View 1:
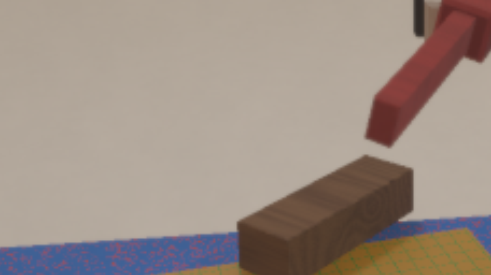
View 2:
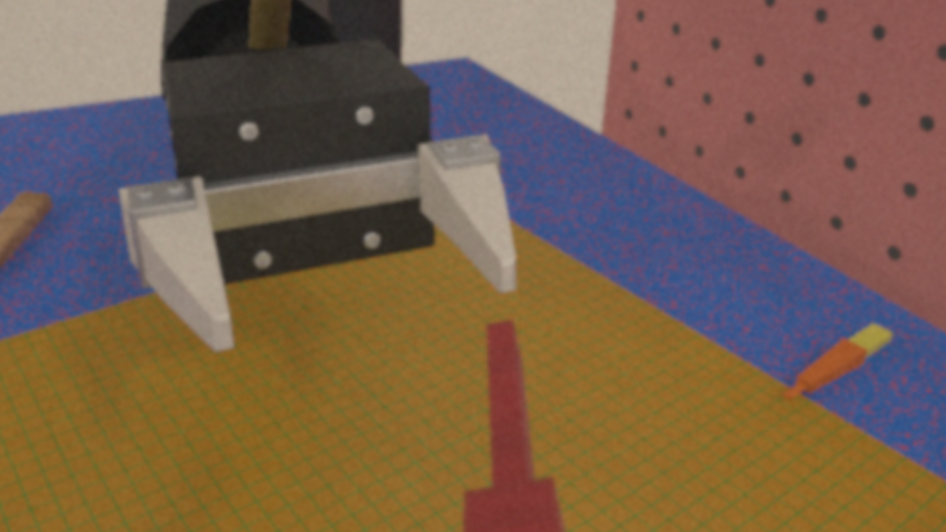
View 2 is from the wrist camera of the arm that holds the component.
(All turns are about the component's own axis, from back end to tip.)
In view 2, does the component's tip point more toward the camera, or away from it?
Away
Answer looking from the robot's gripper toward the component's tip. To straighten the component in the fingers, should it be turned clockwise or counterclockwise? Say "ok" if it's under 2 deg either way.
Clockwise
